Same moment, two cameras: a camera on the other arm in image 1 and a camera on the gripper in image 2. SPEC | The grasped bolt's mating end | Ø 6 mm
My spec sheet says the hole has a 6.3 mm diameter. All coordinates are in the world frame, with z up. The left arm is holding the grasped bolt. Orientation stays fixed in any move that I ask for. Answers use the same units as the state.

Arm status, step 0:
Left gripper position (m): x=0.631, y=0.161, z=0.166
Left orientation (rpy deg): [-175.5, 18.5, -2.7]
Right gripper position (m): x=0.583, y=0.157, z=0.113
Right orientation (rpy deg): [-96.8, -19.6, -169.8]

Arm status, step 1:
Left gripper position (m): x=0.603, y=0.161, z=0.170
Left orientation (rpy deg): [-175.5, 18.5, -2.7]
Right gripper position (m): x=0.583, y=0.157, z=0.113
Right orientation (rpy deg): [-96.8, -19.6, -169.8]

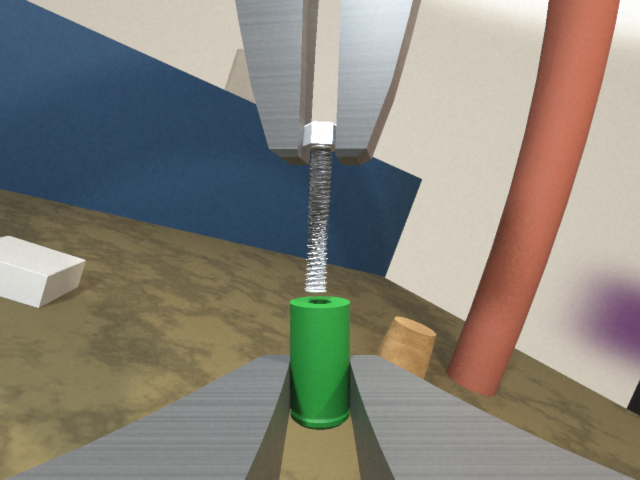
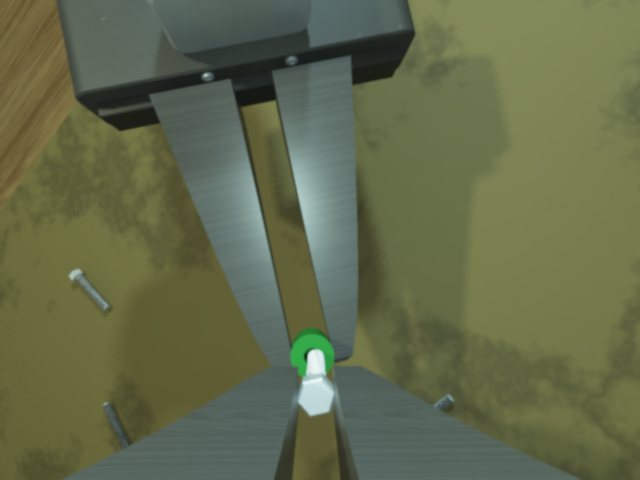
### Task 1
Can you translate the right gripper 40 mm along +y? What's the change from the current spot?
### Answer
x=0.000, y=0.040, z=0.000
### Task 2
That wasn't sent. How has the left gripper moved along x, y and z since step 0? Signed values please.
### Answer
x=-0.028, y=0.000, z=0.004
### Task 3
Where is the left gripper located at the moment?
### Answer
x=0.603, y=0.161, z=0.170
